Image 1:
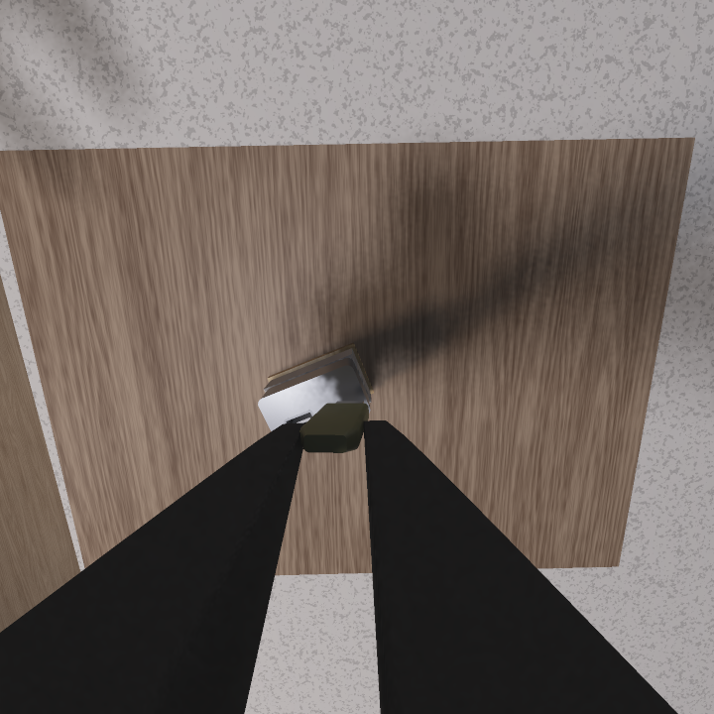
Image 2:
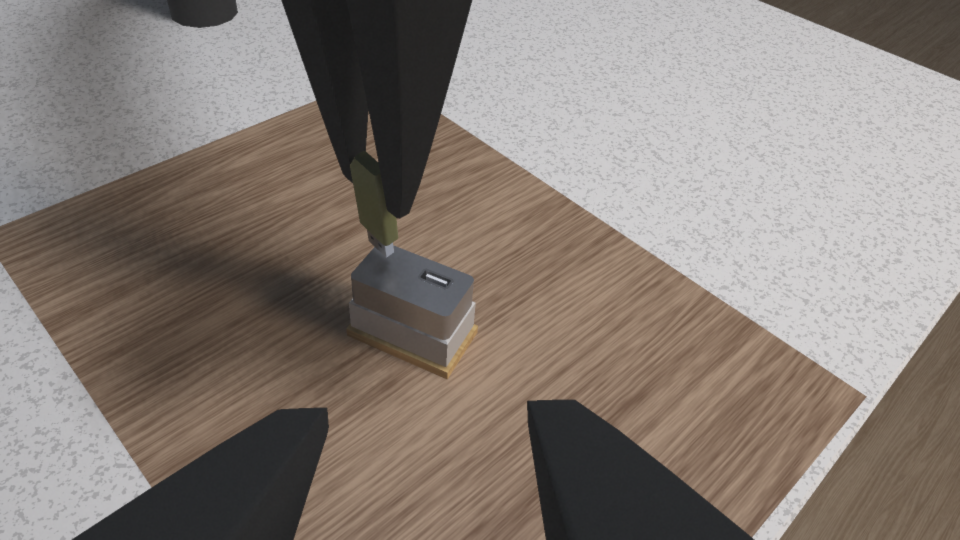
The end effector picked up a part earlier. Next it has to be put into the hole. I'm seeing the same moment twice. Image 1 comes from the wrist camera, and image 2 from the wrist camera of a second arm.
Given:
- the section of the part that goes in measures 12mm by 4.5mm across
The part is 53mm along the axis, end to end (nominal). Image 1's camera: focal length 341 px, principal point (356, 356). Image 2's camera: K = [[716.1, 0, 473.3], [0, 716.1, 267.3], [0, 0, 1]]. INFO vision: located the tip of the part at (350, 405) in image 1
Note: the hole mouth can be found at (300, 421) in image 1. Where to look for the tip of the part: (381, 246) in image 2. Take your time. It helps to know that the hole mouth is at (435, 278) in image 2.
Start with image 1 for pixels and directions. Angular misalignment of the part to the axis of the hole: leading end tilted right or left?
Right
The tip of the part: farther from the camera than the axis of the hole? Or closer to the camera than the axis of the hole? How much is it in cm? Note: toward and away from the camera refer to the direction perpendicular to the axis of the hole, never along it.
1.5 cm closer
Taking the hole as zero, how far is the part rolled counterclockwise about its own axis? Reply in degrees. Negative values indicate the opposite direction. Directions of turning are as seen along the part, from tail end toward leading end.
-20
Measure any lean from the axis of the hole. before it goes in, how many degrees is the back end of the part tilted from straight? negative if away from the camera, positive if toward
+7°
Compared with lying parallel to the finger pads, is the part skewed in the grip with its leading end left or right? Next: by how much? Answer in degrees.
7 degrees right
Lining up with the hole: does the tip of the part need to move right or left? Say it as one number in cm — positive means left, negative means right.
+2.1
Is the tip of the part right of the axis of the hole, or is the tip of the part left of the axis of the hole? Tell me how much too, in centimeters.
2.1 cm right
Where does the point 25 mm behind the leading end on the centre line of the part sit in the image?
(341, 419)
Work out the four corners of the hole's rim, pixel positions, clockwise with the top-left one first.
(285, 421), (310, 412), (314, 421), (290, 430)
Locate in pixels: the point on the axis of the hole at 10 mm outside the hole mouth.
(296, 430)
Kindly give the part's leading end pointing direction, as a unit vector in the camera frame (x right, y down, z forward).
[0.12, -0.06, 0.99]
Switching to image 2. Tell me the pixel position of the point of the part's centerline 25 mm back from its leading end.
(376, 210)
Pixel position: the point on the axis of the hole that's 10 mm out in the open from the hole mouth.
(436, 262)
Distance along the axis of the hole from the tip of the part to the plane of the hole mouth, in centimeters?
0.7 cm
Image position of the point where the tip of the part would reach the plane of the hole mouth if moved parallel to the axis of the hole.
(381, 259)
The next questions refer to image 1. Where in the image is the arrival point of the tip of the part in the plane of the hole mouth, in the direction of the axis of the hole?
(350, 400)
